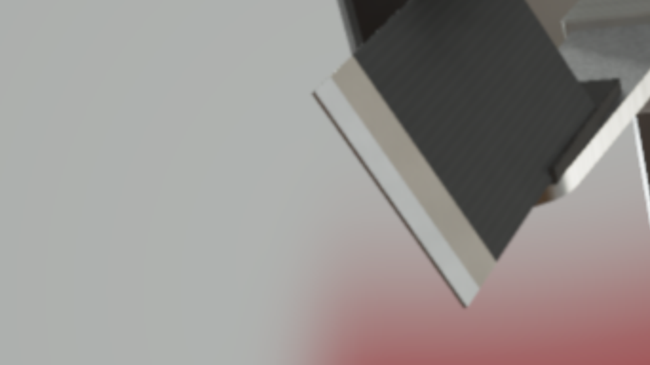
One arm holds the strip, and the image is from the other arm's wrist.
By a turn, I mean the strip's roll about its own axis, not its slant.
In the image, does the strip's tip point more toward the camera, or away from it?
Toward
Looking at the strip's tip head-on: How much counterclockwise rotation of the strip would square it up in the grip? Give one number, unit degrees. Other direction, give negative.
-23
